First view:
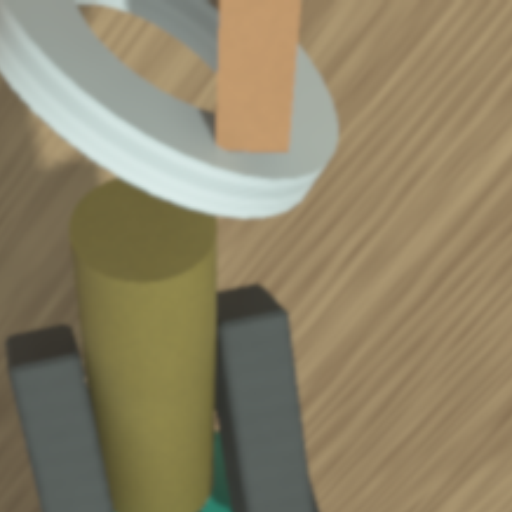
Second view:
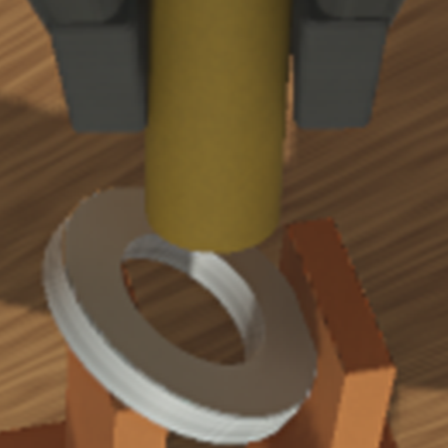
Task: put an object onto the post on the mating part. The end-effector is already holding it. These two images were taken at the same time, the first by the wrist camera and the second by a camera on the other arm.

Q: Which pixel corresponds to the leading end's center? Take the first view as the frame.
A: x=149, y=78
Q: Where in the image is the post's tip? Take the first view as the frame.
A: x=143, y=226
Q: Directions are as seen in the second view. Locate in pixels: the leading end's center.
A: x=194, y=297
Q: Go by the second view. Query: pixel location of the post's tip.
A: x=213, y=210
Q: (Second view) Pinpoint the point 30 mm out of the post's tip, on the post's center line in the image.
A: x=206, y=414
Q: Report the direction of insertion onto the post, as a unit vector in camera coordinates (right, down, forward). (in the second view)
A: [0.04, -0.79, -0.61]
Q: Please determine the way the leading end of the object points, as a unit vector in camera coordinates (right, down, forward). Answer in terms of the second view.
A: [0.54, -0.66, -0.52]
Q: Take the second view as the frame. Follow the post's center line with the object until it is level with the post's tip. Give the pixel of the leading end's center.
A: x=197, y=196
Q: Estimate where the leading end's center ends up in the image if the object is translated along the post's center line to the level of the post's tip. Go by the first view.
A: x=155, y=206
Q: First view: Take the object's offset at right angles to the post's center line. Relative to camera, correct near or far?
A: Near
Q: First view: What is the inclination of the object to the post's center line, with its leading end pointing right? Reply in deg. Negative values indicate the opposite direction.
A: -30
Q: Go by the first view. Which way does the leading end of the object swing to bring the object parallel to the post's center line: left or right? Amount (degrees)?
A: 30 degrees right
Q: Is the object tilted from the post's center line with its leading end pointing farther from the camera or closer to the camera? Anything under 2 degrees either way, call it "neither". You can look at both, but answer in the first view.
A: closer
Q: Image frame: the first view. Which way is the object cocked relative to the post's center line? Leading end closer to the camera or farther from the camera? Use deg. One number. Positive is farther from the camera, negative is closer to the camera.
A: -7
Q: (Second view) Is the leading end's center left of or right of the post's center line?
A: left
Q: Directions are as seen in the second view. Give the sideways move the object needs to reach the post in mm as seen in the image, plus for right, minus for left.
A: +1.7 mm
